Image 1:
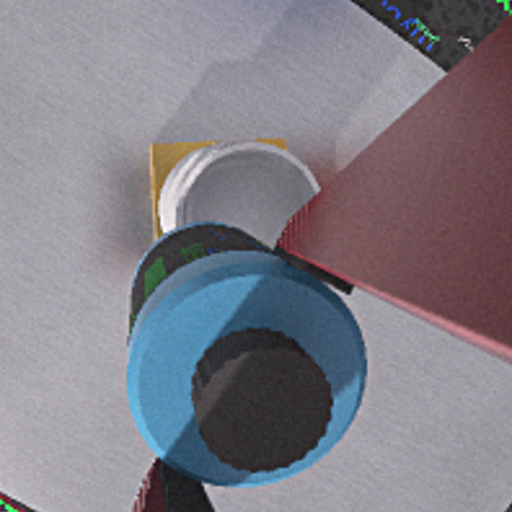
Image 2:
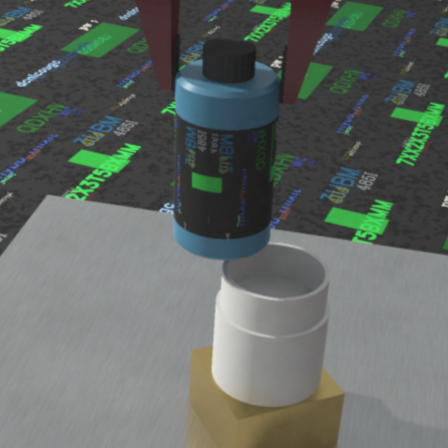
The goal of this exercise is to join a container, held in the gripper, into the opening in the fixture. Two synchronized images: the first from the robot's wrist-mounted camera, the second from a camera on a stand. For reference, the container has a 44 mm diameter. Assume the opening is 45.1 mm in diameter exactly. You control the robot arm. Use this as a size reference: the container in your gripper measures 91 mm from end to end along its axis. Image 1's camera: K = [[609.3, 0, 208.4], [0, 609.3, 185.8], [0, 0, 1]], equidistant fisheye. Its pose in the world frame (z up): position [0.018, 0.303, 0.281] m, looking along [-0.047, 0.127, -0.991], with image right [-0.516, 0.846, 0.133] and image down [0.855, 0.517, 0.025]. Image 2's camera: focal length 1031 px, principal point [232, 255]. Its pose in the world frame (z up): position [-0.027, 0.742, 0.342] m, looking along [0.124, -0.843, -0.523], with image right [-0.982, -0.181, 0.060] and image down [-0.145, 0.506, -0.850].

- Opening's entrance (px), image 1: [252, 219]
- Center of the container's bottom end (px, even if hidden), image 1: [205, 293]
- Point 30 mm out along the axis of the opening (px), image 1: [275, 228]
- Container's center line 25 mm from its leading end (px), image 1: [215, 313]
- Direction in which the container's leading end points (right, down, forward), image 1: [-0.11, -0.04, 0.99]
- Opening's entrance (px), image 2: [276, 270]
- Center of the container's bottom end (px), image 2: [221, 237]
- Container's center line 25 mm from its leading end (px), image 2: [223, 188]
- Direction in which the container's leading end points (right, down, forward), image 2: [-0.04, 0.86, 0.51]
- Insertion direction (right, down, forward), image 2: [-0.06, 0.85, 0.52]
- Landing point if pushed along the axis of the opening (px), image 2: [220, 258]
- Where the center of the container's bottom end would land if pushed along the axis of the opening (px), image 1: [200, 286]
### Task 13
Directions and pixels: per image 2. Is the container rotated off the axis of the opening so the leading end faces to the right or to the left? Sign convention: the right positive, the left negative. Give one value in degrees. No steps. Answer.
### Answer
1
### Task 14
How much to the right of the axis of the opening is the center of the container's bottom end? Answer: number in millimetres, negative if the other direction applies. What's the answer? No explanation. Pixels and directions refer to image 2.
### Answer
-26
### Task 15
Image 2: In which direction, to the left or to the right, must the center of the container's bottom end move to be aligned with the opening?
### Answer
Right
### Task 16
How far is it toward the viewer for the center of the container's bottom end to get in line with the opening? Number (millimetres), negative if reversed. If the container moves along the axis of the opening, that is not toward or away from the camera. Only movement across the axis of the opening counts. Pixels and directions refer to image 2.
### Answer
7
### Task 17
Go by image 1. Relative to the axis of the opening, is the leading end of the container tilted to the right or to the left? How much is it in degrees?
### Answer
1° right
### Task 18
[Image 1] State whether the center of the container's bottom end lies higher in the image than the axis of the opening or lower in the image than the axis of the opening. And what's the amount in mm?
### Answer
21 mm lower
